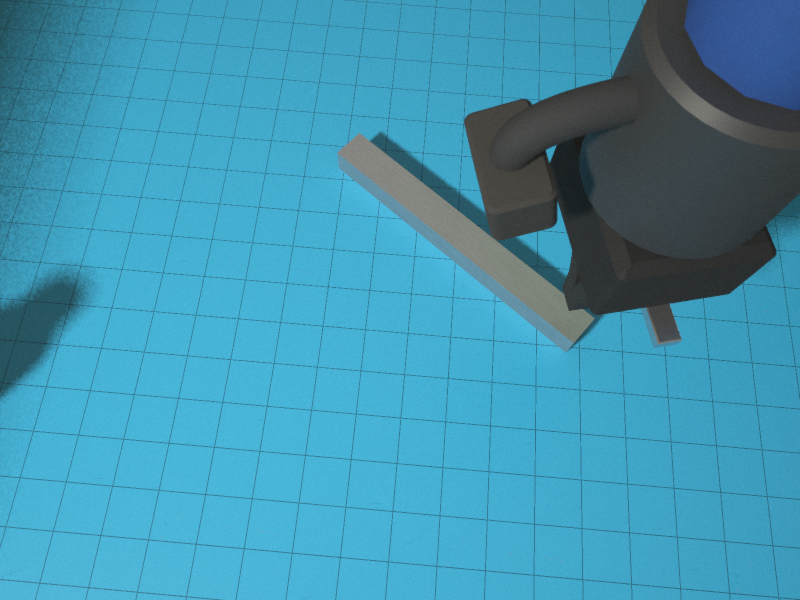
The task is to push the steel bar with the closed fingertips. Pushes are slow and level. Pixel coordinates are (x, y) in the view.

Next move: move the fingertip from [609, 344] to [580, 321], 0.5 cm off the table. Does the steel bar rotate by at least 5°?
No.
